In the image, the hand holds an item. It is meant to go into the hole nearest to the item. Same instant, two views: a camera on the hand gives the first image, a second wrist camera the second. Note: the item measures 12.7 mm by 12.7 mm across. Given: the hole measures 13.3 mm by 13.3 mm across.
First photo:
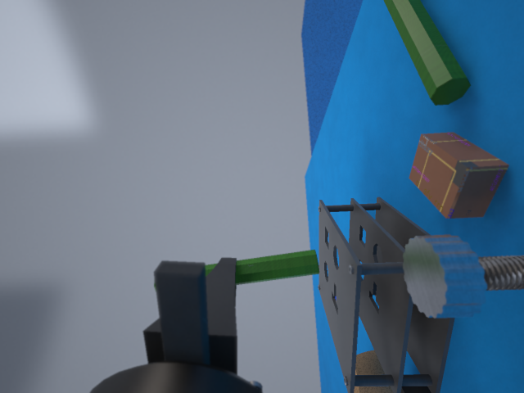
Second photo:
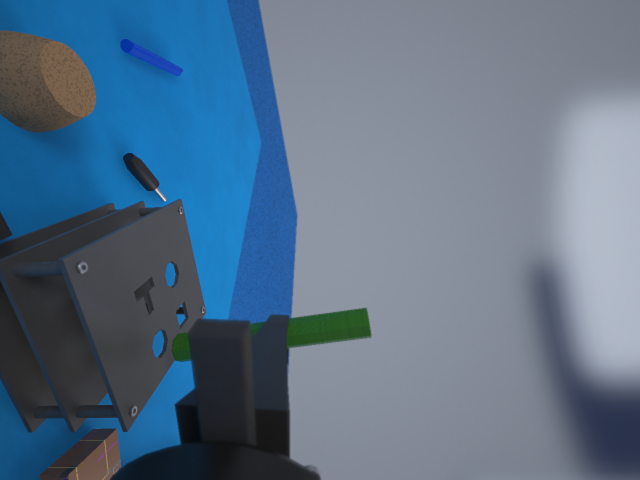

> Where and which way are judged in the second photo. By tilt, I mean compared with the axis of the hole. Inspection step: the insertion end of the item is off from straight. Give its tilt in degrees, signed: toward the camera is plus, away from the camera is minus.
-4°

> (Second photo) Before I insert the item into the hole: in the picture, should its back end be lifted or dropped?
Dropped

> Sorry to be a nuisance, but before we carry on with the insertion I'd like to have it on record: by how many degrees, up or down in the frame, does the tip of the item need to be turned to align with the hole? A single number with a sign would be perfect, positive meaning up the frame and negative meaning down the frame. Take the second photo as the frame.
+6°

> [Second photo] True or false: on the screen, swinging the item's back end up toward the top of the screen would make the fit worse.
True

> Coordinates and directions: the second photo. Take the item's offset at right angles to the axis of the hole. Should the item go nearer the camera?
No

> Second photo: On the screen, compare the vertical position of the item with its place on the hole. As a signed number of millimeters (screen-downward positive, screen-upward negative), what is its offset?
+2.3 mm

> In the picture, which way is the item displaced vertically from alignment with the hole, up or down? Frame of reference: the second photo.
Down

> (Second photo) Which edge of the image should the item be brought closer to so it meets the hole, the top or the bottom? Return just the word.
top
